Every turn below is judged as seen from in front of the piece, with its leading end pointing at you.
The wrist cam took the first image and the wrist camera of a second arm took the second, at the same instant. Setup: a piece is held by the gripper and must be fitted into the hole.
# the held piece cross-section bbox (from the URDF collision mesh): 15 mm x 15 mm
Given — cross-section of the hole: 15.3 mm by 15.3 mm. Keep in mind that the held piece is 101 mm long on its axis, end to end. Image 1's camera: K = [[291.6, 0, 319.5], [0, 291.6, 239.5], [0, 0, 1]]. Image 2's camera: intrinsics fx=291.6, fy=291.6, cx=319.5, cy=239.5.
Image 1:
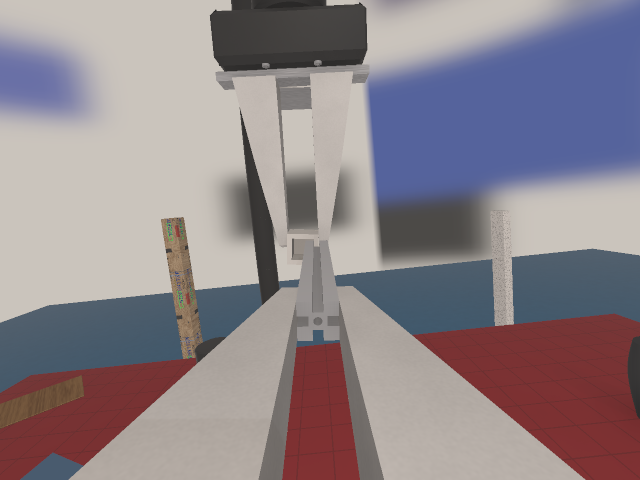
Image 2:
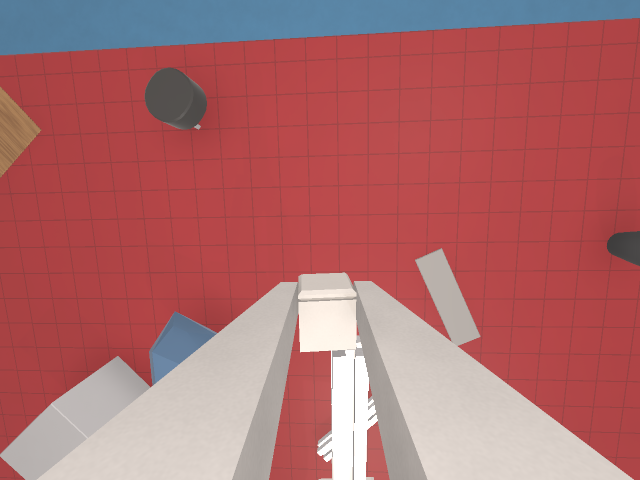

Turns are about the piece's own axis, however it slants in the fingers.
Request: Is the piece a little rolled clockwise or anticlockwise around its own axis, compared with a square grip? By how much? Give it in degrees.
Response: 0°
